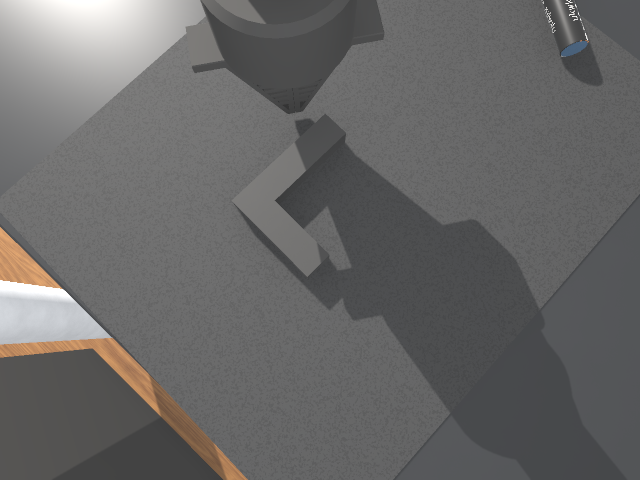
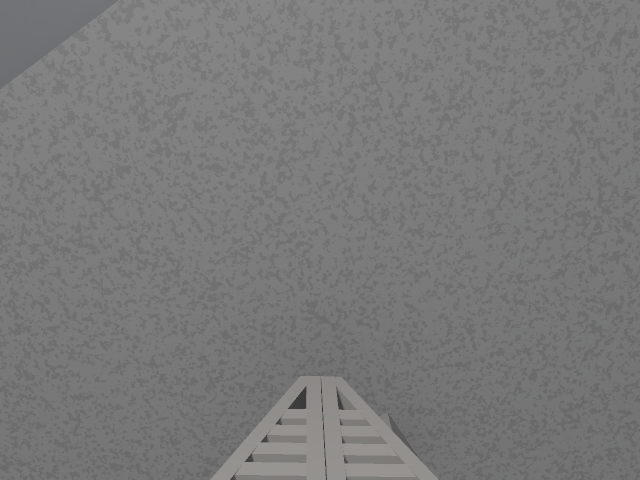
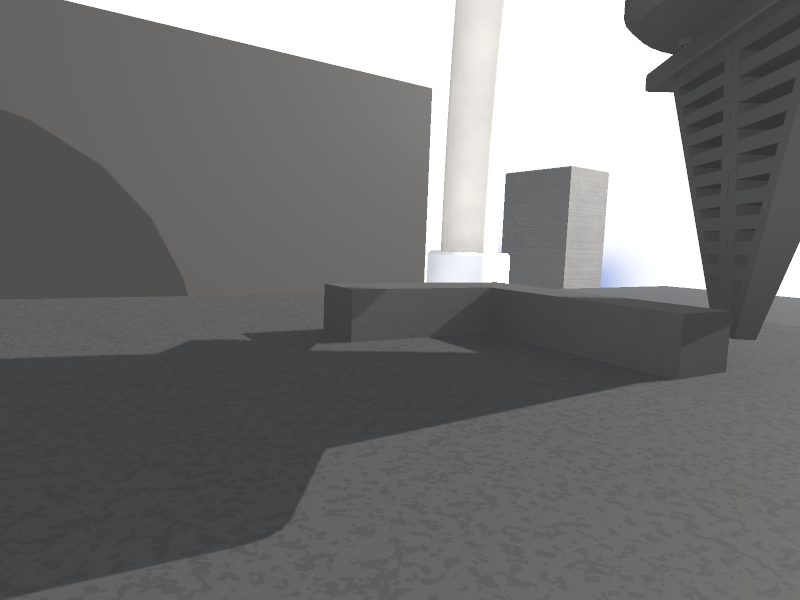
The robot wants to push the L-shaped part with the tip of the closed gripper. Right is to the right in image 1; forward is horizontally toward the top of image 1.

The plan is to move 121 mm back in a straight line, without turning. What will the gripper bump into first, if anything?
The L-shaped part
